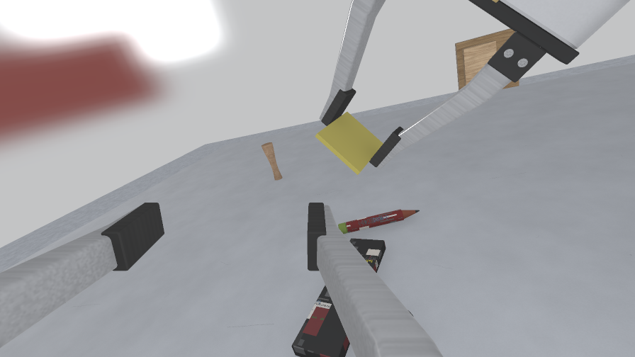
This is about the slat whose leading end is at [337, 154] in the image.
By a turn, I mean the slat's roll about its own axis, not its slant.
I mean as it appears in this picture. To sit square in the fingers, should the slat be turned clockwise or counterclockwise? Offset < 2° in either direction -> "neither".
Counterclockwise

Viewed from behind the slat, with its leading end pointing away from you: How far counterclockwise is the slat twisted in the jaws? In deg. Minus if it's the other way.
+4

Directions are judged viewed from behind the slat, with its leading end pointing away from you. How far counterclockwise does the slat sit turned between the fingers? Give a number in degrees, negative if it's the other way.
+4
